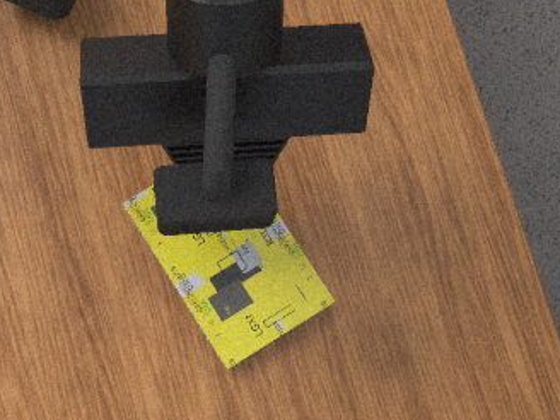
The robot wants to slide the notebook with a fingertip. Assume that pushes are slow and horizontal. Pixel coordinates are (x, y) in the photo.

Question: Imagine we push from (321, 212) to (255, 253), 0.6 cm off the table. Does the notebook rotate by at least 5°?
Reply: Yes
